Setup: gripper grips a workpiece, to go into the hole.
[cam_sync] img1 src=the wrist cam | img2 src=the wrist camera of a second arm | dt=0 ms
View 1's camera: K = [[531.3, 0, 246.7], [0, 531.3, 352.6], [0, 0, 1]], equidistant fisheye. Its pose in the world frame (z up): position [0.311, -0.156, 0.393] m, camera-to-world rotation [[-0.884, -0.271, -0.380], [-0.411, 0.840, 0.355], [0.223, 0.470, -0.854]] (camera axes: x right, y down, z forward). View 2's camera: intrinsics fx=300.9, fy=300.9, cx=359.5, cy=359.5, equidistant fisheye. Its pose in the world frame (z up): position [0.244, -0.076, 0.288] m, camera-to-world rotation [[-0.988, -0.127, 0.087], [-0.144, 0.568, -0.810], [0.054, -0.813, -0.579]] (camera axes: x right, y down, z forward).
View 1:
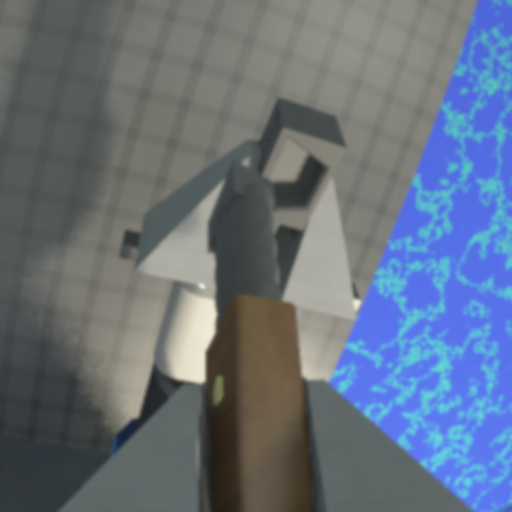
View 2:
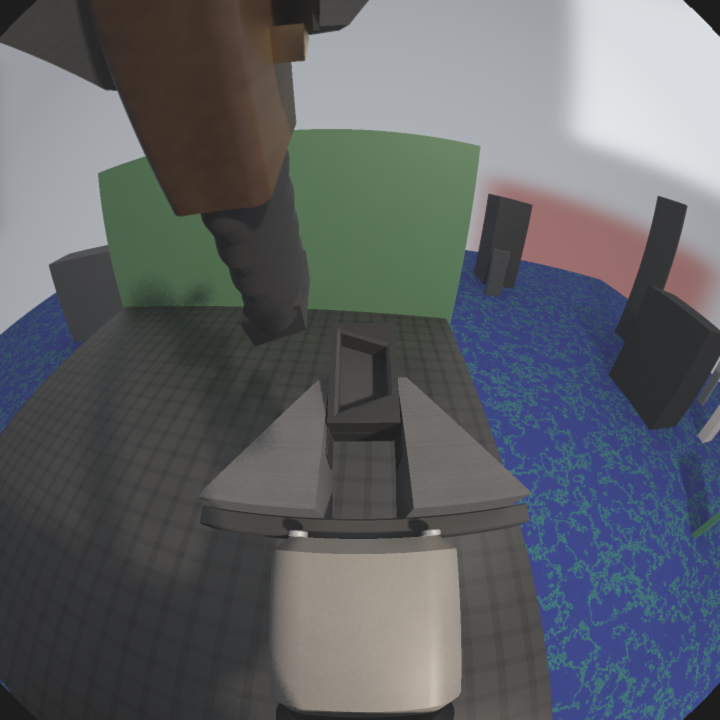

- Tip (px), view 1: [241, 194]
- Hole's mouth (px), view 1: [294, 182]
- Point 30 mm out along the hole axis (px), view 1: [303, 242]
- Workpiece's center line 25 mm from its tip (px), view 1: [244, 266]
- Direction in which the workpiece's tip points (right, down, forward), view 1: [-0.04, -0.87, 0.49]
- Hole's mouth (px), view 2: [363, 368]
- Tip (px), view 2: [284, 305]
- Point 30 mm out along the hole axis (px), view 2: [362, 307]
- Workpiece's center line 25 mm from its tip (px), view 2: [263, 237]
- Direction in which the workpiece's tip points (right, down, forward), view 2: [-0.05, 0.36, 0.93]
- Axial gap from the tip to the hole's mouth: 24.2 mm
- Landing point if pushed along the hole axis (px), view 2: [301, 352]
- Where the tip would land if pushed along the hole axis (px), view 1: [240, 150]

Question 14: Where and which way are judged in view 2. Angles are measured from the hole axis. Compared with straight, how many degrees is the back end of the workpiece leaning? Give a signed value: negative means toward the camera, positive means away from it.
-8°

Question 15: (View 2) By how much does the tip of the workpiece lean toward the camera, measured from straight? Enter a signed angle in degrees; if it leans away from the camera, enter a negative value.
-8°

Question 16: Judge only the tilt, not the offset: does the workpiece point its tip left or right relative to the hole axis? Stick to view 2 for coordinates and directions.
Left

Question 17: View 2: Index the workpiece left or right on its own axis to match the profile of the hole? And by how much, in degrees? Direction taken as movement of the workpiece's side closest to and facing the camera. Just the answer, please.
Left, 1°

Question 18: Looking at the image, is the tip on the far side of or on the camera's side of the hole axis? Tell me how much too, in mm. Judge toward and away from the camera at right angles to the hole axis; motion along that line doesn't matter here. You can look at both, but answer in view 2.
Far side, 10.1 mm

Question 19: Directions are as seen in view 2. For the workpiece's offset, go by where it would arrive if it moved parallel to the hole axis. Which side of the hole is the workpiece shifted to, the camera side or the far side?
The far side, 10.1 mm.

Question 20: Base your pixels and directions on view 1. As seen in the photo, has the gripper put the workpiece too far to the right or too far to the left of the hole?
It has put it too far to the left.

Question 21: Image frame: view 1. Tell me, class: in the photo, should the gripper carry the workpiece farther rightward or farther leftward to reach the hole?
It should carry it farther rightward.
